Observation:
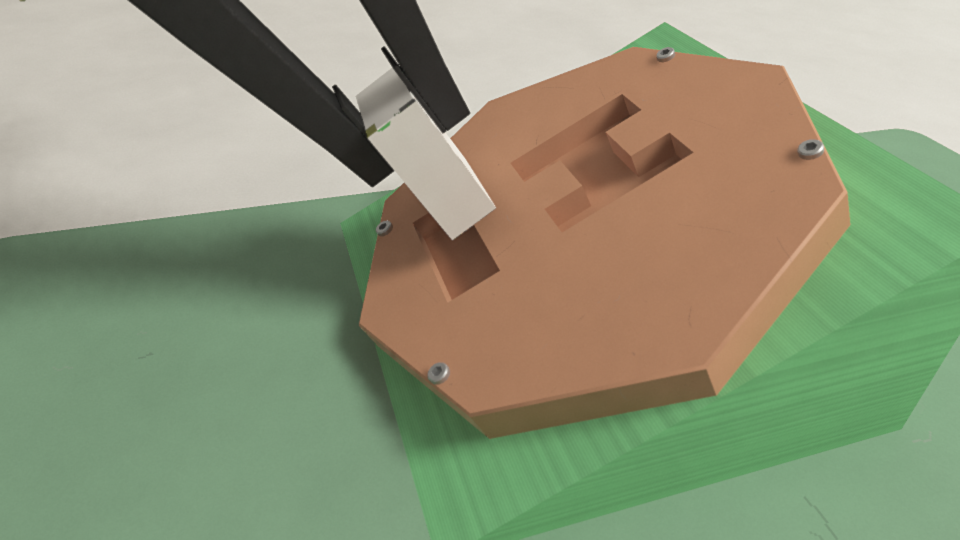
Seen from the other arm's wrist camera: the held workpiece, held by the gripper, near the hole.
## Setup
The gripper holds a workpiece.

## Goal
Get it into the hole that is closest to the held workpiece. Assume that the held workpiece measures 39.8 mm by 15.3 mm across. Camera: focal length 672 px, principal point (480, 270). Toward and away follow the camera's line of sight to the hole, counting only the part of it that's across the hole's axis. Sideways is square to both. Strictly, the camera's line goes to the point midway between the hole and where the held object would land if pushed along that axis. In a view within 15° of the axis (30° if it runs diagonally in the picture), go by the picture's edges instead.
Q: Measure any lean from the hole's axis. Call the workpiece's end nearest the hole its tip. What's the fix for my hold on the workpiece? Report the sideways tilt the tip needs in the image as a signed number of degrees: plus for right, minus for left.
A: -5°

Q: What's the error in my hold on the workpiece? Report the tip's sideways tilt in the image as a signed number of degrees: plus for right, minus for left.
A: 5°

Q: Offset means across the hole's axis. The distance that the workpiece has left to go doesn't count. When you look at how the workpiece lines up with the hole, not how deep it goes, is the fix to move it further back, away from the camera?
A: No

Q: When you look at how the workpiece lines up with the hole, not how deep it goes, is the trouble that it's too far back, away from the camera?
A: Yes

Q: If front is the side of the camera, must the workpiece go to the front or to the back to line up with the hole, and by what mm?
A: To the front, 12.9 mm.

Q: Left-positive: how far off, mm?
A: -9.7 mm

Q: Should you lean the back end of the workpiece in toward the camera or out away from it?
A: toward
